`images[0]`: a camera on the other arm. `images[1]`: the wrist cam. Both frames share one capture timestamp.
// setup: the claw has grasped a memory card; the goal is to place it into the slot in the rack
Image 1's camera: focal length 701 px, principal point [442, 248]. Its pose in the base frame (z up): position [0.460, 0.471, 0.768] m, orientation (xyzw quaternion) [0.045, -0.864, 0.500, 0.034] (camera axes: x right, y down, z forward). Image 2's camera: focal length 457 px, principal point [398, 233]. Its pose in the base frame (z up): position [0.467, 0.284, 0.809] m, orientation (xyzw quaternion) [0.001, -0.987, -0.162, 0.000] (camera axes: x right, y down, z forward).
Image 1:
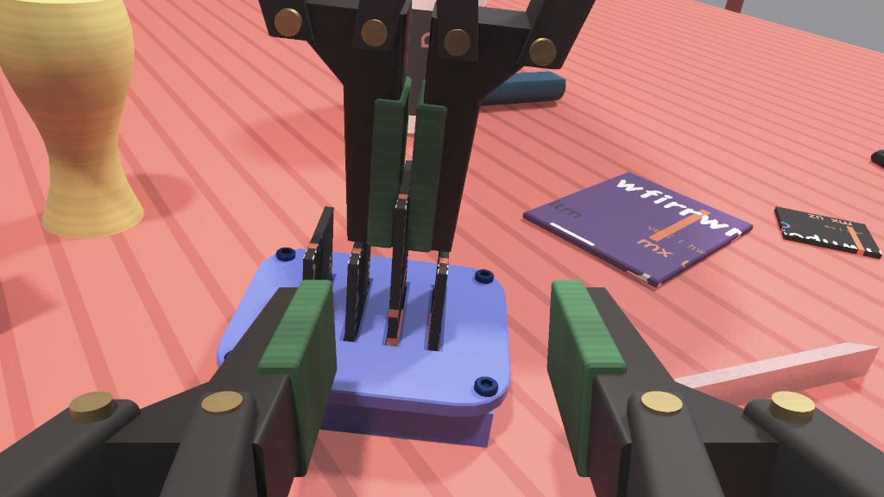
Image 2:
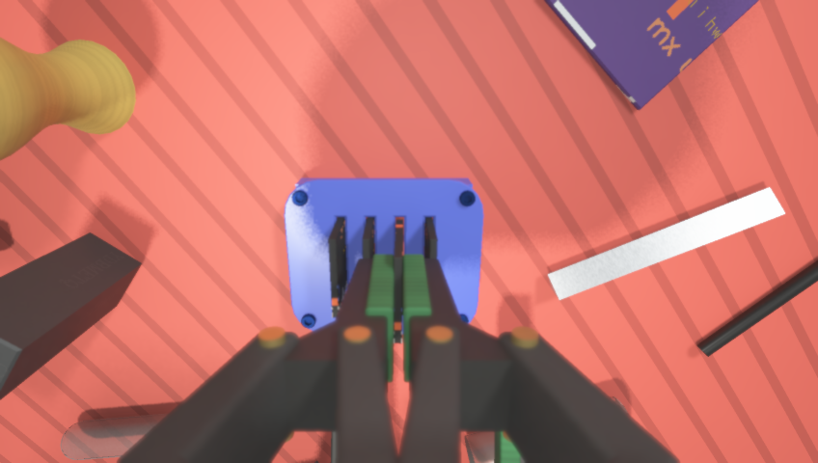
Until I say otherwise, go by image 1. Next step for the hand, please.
It's lined up and straight, so guide it straight in.
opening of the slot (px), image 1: [396, 311]
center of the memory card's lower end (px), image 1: [397, 307]
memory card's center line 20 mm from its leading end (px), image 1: [402, 232]
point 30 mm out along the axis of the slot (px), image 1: [407, 195]
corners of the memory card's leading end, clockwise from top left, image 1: [397, 279], [406, 280], [396, 339], [387, 338]
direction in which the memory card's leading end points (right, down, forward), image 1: [-0.09, 0.86, 0.50]
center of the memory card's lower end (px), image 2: [399, 255]
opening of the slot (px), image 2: [399, 254]
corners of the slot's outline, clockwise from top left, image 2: [395, 217], [404, 217], [403, 290], [395, 290]
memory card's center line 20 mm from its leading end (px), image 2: [398, 282]
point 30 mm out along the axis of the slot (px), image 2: [399, 297]
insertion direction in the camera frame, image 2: [0.00, -0.32, 0.95]
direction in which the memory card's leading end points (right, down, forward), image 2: [0.02, -0.32, 0.95]
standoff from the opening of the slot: 0.10 cm
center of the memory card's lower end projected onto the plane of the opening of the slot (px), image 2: [399, 254]
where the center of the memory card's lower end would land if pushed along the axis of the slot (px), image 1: [397, 311]
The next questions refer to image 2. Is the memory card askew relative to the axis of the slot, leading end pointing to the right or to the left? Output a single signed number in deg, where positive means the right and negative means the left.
+0.9
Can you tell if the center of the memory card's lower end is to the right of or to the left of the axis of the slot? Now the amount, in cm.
0.00 cm
